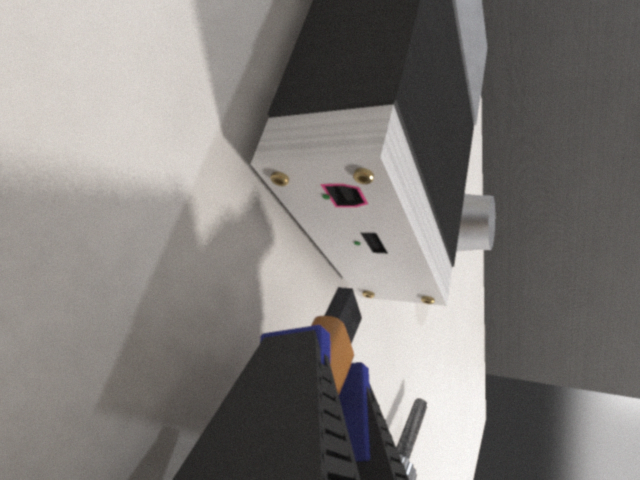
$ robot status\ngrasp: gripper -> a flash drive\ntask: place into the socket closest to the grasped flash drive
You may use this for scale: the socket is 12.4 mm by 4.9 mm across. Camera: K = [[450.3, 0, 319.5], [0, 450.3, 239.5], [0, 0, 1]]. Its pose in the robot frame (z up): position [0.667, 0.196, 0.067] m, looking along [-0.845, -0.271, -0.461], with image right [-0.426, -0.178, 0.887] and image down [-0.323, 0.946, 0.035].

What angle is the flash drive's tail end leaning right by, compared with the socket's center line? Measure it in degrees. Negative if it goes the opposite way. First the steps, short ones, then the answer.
Tip at (350, 302)
10 mm back along its center line: (337, 330)
If it were straight, that would be at (342, 337)
The difference has a component of 5.4 px left
At about 3.82 px/mm, that's 5.4 / 3.82 = 1.4 mm
Its tail end leans asin(1.4 / 10) = 8° that way, so its tip points right
Answer: -8
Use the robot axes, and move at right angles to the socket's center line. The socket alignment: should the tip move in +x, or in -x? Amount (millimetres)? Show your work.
Move right ≈ 2.7 mm, along [-0.39, 0.07, 0.92]
Move away from the camera ≈ -3.1 mm, along [-0.90, 0.17, -0.40]
x: 2.7 × -0.39 + -3.1 × -0.9 = 1.7 mm
Answer: +x, 1.7 mm
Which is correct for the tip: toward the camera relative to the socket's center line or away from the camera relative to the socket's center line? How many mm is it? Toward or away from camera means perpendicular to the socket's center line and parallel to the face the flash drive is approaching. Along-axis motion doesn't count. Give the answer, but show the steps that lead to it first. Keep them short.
Tip at (350, 302), socket at (374, 243)
Gap along the axis ≈ 17.8 mm
Pushed straight in, it lands at (364, 245)
Its miss has a component of 4.7 px away from the camera
Scale that way ≈ 1.51 px/mm
Offset = 4.7 / 1.51 = 3.1 mm
Answer: away, 3.1 mm
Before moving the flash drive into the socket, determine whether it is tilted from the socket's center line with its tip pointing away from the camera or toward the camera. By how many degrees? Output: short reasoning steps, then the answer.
If it were straight, the flash drive would be seen about 72° from end-on
It's seen about 53° from end-on
Its tail end leans 72 - 53 = 19° toward the camera, so its tip points away from the camera
Answer: away, 19°
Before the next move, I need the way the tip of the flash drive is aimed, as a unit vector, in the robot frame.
[-0.53, -0.85, 0.00]
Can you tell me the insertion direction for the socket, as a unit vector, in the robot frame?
[-0.18, -0.98, 0.00]
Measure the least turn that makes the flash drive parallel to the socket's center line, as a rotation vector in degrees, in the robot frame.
[0, 0, 21]
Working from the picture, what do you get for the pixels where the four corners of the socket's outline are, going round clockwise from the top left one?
(359, 232), (376, 232), (388, 253), (372, 253)
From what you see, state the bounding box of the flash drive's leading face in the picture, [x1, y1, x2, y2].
[337, 286, 362, 317]
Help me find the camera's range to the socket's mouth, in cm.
12.9 cm
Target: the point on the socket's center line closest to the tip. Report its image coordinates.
(361, 301)
